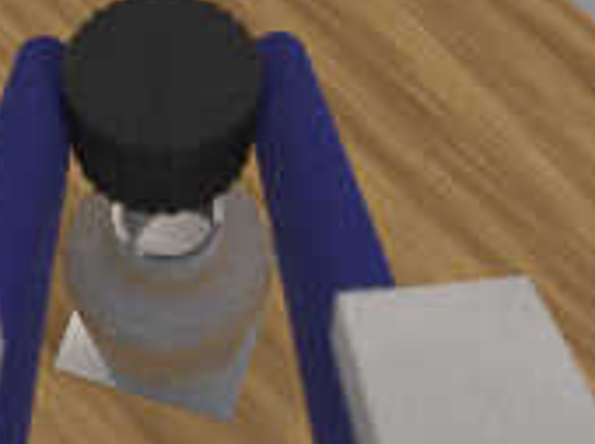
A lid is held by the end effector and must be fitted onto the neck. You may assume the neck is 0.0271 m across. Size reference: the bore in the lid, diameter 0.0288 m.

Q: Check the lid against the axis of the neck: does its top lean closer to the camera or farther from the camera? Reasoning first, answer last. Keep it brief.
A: Leading end at (161, 137)
20 mm back along its center line: (162, 70)
If it were straight, that would be at (160, 88)
The difference has a component of 18.5 px farther from the camera
At about 5.45 px/mm, that's 18.5 / 5.45 = 3.4 mm
Its top leans asin(3.4 / 20) = 10° that way, so its leading end points closer to the camera
Answer: Farther

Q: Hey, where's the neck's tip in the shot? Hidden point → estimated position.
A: (167, 210)

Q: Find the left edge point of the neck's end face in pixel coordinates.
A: (112, 211)

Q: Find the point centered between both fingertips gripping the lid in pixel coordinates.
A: (161, 87)

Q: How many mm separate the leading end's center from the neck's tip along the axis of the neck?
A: Unclear at this size: probably 36 to 57 mm. A closer look would help.

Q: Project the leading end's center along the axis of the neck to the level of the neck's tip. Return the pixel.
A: (164, 216)

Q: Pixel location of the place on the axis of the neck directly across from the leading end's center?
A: (166, 130)
